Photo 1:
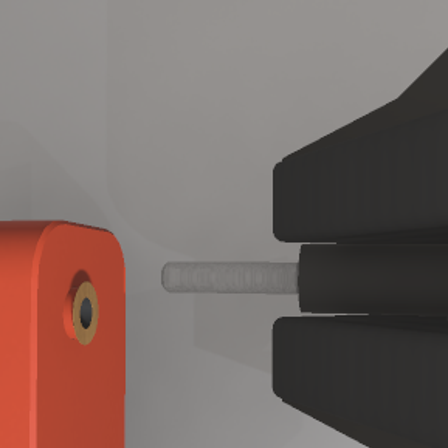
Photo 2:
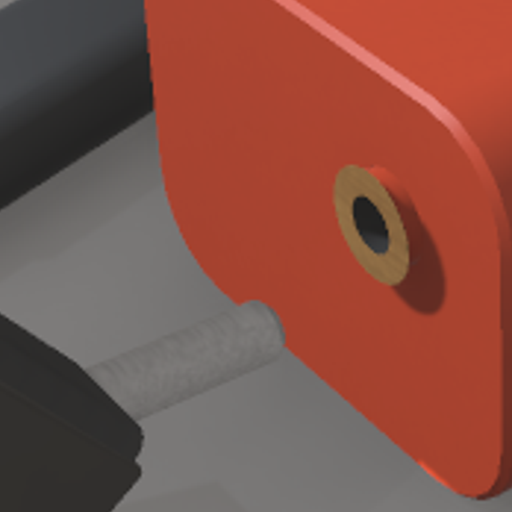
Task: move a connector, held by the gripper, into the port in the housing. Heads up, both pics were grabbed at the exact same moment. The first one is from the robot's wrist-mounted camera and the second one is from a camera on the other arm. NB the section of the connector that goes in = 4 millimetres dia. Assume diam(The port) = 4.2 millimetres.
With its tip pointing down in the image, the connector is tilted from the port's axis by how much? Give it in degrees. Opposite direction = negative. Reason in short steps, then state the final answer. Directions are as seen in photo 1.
Tip at (164, 276)
30 mm back along its center line: (401, 279)
If it were straight, that would be at (401, 277)
The difference has a component of 2.2 px down in the image
At about 8.21 px/mm, that's 2.2 / 8.21 = 0.3 mm
Its rear end leans asin(0.3 / 30) = 1° that way, so its tip points up in the image
Answer: -1
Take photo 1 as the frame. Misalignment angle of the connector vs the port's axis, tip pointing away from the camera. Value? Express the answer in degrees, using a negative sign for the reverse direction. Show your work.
If it were straight, the connector would be seen about 74° from end-on
It's seen about 72° from end-on
Its rear end leans 74 - 72 = 2° toward the camera, so its tip points away from the camera
Answer: 2
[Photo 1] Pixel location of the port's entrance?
(86, 313)
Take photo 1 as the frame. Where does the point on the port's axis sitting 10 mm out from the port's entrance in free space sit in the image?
(158, 314)
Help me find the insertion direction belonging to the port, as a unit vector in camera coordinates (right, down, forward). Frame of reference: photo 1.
[-0.98, 0.00, 0.18]
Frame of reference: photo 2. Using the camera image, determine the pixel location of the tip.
(272, 326)
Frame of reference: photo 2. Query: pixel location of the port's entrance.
(371, 225)
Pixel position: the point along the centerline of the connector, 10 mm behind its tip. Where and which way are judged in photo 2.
(125, 388)
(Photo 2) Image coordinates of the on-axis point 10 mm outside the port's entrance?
(239, 283)
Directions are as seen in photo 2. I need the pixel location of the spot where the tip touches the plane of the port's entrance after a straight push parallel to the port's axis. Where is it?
(415, 260)
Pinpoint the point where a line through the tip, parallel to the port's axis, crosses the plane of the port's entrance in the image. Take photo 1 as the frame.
(86, 276)
